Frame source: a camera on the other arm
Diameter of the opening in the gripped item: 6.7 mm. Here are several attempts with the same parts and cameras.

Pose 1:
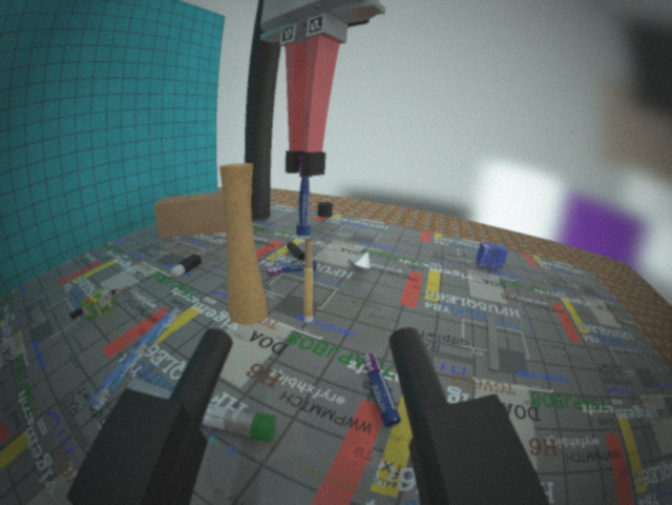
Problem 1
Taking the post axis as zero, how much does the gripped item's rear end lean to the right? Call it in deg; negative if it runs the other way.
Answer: 0

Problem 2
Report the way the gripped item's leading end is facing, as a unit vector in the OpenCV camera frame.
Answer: [-0.06, 0.95, 0.30]

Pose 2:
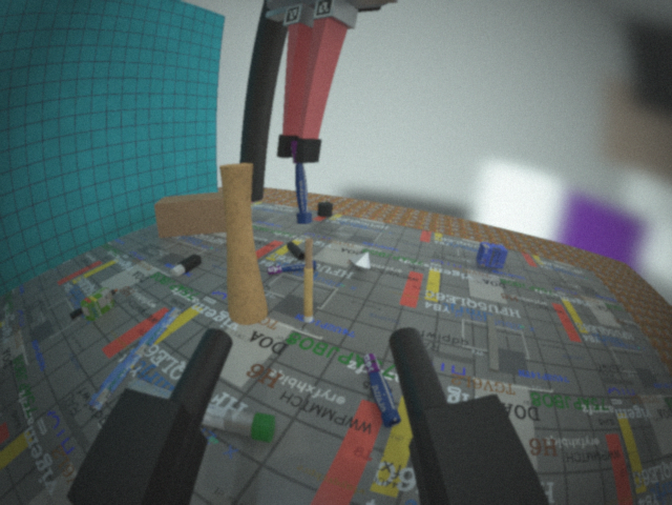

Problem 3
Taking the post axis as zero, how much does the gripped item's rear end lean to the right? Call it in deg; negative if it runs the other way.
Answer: -7

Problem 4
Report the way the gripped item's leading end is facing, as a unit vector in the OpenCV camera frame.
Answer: [0.06, 0.95, 0.32]

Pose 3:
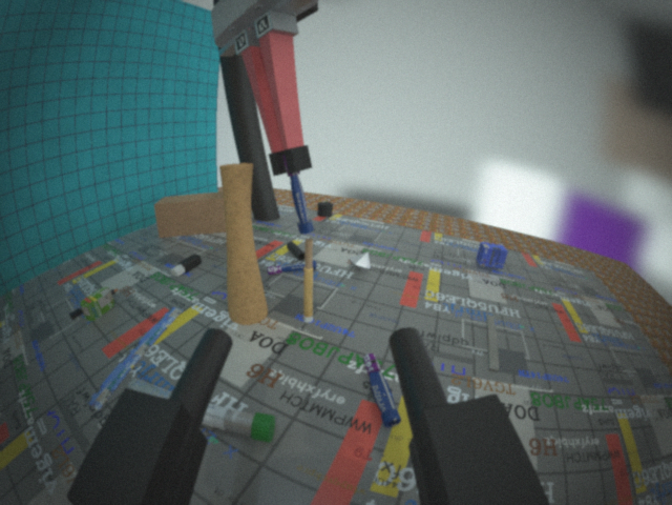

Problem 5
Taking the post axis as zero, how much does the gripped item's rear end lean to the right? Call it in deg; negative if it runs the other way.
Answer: -14

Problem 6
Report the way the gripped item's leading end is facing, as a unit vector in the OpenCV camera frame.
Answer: [0.18, 0.90, 0.39]

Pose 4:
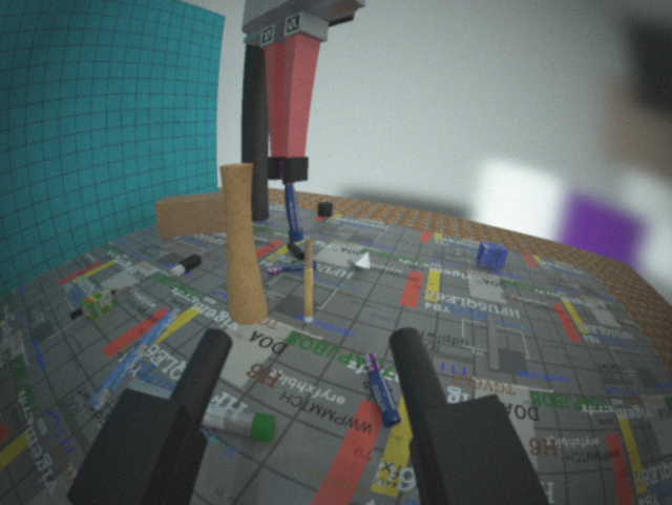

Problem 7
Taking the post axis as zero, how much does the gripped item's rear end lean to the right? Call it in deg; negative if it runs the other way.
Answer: -8

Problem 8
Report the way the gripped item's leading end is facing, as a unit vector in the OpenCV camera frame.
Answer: [0.07, 0.89, 0.46]

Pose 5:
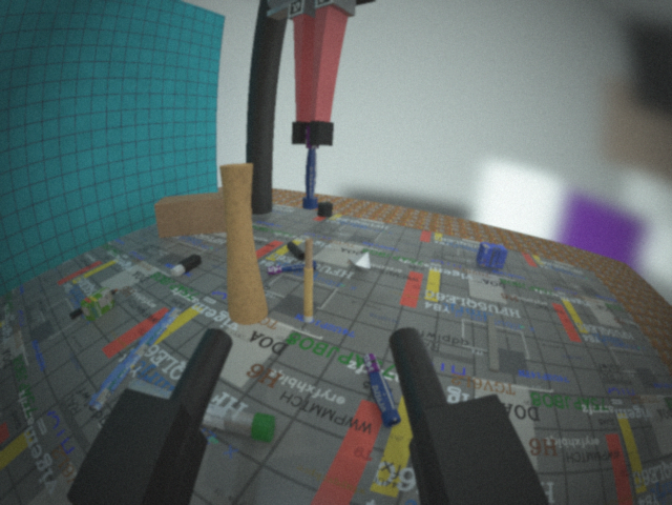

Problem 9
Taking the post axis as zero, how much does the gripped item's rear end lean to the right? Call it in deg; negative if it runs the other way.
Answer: 0

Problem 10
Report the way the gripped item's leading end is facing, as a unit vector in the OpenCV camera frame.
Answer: [-0.06, 0.91, 0.41]

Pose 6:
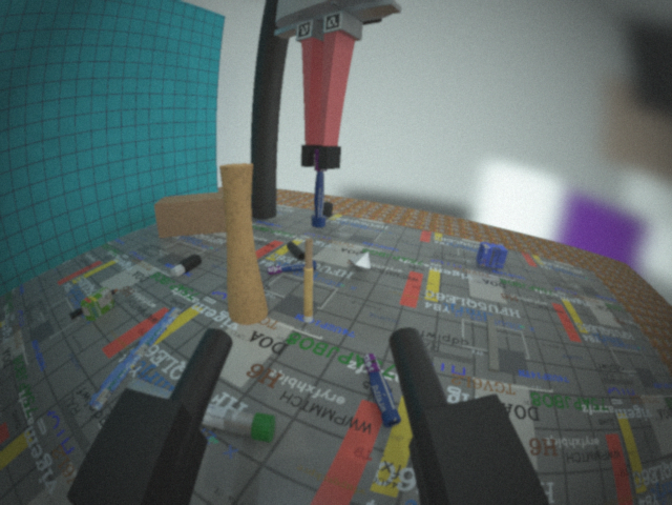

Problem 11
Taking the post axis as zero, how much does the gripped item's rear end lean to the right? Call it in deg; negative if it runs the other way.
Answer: 0

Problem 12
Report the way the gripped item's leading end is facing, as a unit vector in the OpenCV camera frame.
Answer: [-0.06, 0.90, 0.43]
